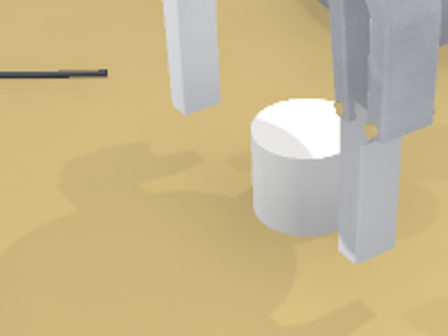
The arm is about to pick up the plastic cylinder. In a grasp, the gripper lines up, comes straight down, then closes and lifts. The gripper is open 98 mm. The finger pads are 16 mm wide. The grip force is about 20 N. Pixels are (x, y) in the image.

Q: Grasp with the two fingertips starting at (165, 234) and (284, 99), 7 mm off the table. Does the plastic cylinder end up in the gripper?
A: No.
